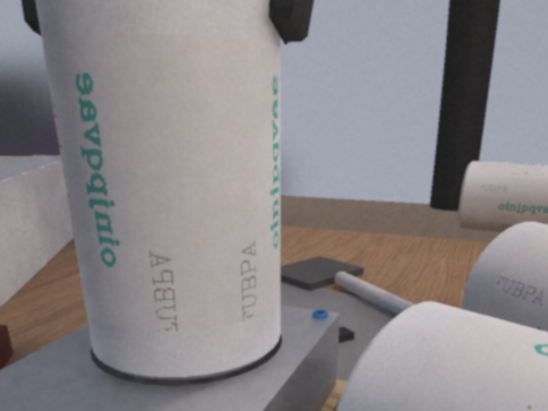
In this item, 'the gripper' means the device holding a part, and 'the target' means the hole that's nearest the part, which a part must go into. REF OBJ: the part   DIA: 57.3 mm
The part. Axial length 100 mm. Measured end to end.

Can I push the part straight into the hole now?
Yes. It's lined up and straight, so slide it straight in.
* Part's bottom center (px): (188, 339)
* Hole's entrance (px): (188, 339)
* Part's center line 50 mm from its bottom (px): (175, 172)
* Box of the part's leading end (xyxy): [100, 309, 273, 380]
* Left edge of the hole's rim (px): (91, 347)
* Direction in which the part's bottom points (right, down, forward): [0.01, 0.91, 0.41]
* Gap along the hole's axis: 0 mm
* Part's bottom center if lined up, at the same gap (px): (188, 339)
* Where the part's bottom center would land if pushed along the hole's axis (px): (188, 339)
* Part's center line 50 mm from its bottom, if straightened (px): (175, 172)
